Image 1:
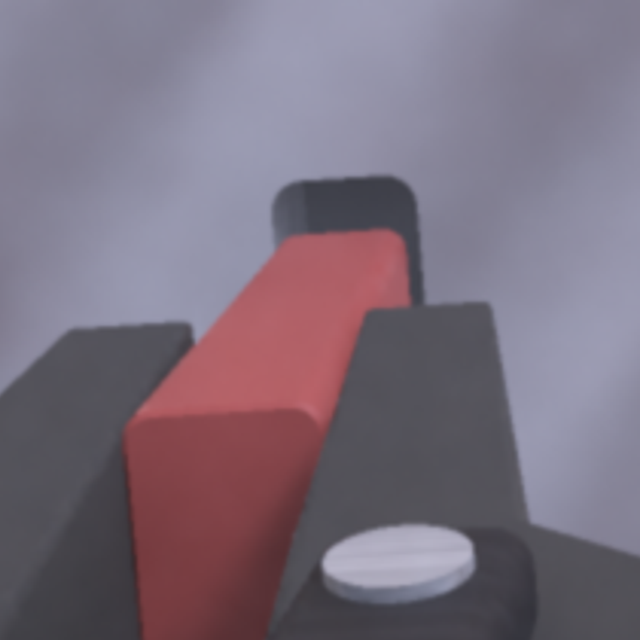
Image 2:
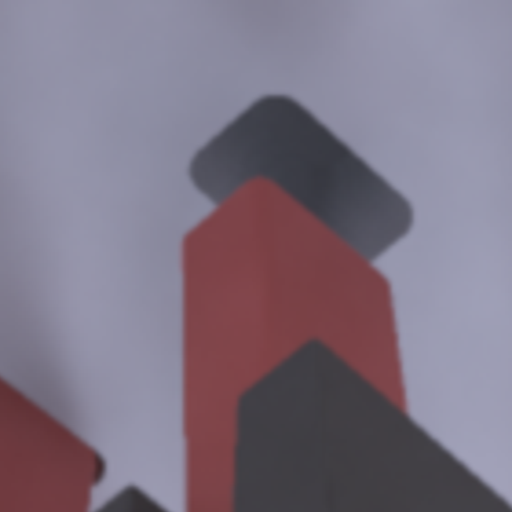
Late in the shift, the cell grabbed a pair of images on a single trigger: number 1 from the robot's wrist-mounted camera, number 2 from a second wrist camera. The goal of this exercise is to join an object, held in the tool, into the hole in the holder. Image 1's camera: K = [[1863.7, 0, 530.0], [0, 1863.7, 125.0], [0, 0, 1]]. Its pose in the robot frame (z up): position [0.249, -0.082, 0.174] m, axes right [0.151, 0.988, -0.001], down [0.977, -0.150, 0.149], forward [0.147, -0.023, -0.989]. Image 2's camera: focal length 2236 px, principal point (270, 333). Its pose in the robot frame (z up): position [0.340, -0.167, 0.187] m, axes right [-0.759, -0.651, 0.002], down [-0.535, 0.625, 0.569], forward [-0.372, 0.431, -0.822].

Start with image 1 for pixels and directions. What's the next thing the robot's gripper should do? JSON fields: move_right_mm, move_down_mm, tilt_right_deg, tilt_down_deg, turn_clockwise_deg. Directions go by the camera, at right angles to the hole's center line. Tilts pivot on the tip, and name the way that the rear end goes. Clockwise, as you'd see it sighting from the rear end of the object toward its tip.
{"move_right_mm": -0.8, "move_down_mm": -1.0, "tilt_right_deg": 0, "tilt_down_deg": 3, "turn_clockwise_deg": 0}

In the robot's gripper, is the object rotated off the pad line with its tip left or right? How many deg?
0.1° left
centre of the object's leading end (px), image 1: (348, 337)
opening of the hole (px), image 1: (350, 288)
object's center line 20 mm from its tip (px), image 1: (314, 409)
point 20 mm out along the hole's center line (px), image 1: (320, 362)
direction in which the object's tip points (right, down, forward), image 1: [0.00, -0.10, 1.00]
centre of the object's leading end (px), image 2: (287, 264)
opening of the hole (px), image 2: (302, 194)
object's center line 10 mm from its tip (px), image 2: (293, 346)
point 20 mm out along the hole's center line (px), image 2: (306, 342)
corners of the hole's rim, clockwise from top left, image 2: (175, 170), (276, 82), (427, 217), (326, 299)
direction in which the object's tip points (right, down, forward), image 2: [-0.04, -0.60, 0.80]
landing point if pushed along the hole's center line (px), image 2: (286, 191)
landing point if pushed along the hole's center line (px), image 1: (361, 301)
